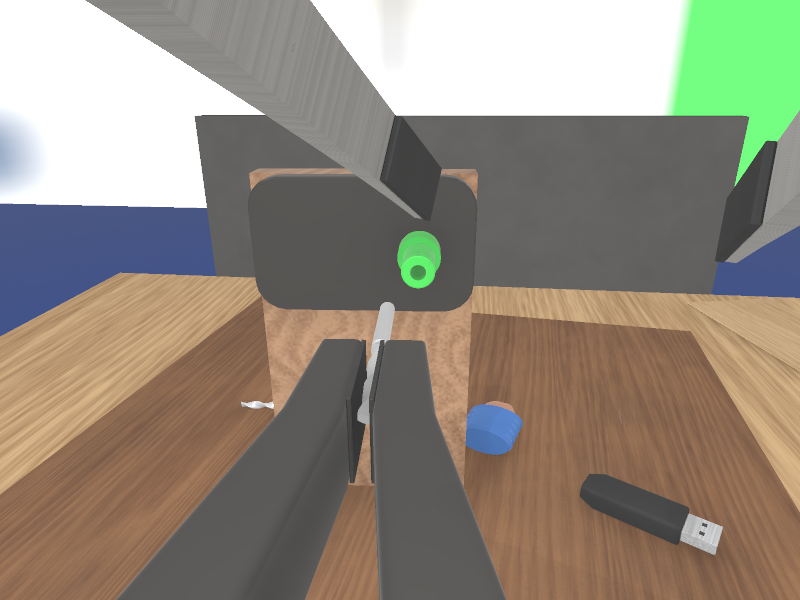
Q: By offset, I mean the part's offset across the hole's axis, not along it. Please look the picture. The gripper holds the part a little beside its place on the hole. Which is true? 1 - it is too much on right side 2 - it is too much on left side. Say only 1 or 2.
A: 2
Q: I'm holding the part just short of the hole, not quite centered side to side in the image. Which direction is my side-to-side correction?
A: Rightward.
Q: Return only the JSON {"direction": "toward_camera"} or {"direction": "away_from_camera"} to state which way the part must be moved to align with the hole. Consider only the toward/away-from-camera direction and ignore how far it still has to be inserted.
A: {"direction": "toward_camera"}
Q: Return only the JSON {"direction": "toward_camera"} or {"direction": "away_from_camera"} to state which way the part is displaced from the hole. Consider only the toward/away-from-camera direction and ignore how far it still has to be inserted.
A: {"direction": "away_from_camera"}
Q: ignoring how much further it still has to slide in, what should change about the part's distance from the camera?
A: make it closer
